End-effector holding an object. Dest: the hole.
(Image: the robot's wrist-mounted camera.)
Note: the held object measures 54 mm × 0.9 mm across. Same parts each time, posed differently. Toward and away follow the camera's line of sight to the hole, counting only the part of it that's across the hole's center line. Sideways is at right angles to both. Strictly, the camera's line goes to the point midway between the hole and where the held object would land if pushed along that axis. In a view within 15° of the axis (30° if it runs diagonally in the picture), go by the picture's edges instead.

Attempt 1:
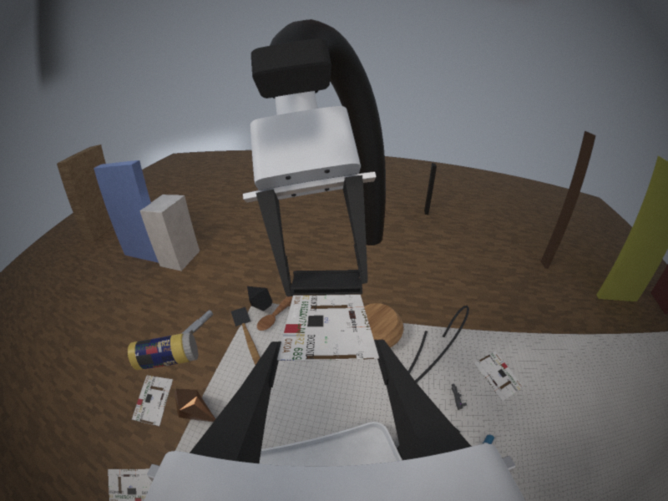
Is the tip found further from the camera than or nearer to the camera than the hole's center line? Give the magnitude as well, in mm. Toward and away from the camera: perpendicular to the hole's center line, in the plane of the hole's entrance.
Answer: 0.0 mm
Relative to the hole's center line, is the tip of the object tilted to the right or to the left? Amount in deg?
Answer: 0°
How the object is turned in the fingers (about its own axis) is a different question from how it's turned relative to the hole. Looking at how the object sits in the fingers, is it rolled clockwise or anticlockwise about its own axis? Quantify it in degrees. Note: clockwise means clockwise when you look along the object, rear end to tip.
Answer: 0°
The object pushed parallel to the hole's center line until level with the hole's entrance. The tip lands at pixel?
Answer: (326, 291)
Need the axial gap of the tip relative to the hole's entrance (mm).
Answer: 9.1

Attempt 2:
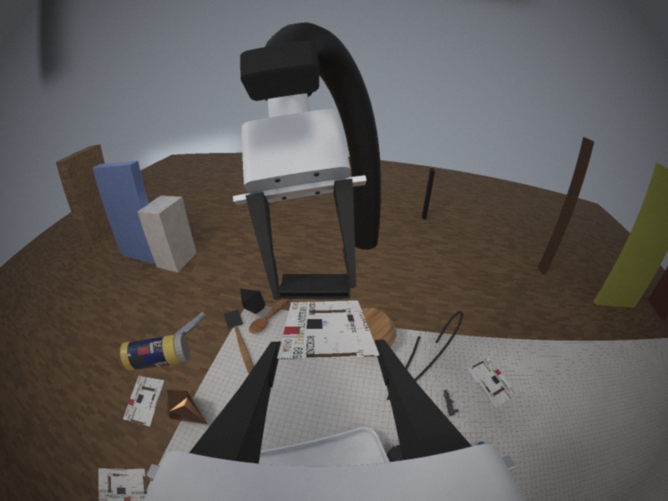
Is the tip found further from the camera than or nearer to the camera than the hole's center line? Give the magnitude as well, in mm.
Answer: 2.8 mm further
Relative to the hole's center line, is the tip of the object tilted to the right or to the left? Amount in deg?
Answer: 1° left
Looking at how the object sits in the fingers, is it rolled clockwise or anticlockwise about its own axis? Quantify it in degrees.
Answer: 0°
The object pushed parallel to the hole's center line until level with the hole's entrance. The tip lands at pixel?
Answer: (324, 298)
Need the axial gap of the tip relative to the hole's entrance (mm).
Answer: 6.7

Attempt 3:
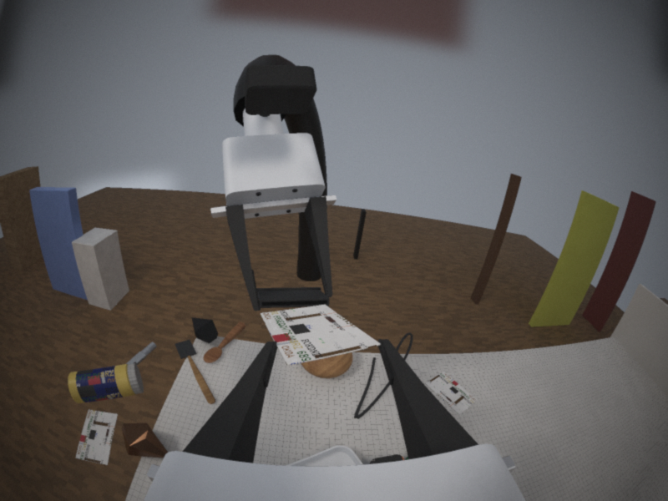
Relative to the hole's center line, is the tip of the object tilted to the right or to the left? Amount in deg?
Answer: 6° left
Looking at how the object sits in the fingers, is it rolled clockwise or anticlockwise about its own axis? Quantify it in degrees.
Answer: 1° anticlockwise
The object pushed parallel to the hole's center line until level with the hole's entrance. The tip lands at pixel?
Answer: (291, 304)
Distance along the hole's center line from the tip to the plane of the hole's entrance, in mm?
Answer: Can't tell exactly at this size: probably 0 to 25 mm. A closer look would settle it.

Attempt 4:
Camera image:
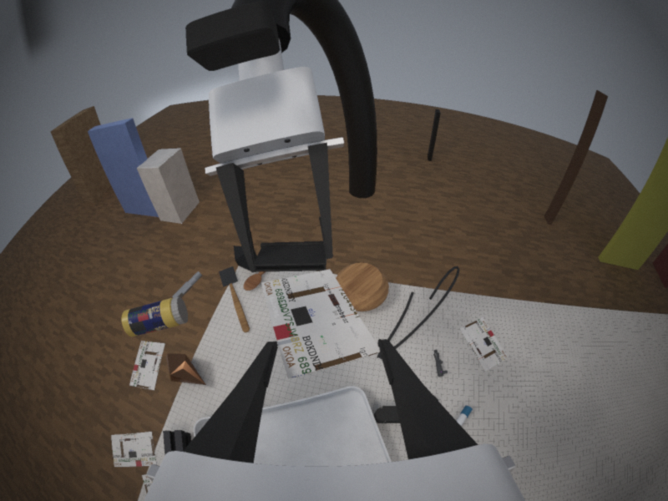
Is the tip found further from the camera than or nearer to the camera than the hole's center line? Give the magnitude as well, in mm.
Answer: 3.6 mm nearer
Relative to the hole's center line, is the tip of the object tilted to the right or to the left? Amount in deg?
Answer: 20° left
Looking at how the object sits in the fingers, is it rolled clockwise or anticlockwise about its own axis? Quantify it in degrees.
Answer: 1° clockwise
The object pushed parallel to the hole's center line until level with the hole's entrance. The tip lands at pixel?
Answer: (298, 266)
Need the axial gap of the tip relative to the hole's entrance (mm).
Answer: 15.8

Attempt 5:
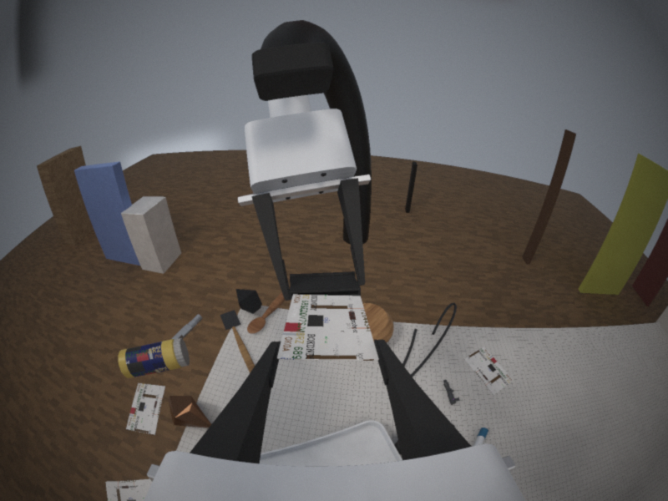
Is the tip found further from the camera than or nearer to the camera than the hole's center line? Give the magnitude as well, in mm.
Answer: 2.9 mm nearer
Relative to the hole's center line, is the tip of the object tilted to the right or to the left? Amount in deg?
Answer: 4° right
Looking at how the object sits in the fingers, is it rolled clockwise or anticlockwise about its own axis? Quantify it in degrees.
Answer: 3° clockwise
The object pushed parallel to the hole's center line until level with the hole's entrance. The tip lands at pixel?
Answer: (325, 291)
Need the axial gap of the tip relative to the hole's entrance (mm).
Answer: 9.9

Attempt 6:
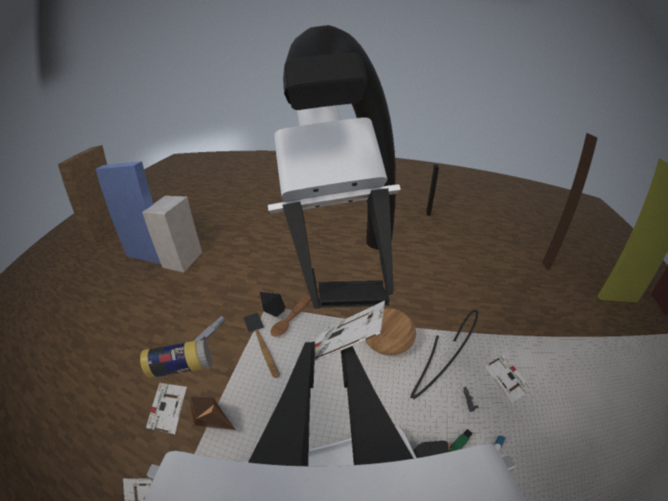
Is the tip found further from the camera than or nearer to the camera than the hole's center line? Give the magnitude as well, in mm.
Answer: 4.7 mm further
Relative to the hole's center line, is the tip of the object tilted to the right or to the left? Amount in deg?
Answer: 10° right
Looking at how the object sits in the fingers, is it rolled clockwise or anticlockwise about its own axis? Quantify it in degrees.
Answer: 26° anticlockwise
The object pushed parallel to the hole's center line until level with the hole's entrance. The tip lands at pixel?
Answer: (353, 308)
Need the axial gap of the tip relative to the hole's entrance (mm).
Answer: 12.2

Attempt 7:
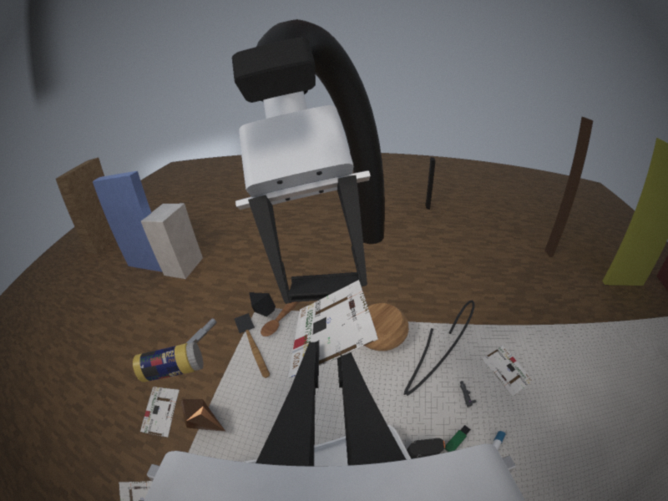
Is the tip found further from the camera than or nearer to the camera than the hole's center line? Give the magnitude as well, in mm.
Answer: 1.7 mm nearer
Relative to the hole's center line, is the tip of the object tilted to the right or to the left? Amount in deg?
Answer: 0°
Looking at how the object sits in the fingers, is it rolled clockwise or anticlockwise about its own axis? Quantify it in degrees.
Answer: 28° anticlockwise
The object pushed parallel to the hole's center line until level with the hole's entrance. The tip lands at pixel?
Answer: (328, 294)
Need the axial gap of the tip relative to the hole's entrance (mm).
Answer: 2.4

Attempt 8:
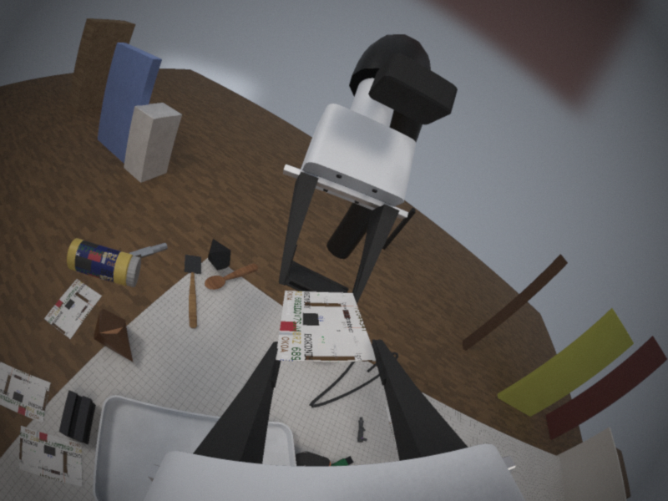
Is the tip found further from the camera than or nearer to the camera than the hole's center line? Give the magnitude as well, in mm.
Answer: 7.6 mm nearer
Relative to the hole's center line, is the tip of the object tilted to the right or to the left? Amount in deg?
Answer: 0°
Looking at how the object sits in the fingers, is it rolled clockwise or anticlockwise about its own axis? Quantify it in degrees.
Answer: 5° clockwise
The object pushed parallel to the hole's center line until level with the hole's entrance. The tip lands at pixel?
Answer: (318, 288)
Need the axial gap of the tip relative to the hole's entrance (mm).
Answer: 7.1
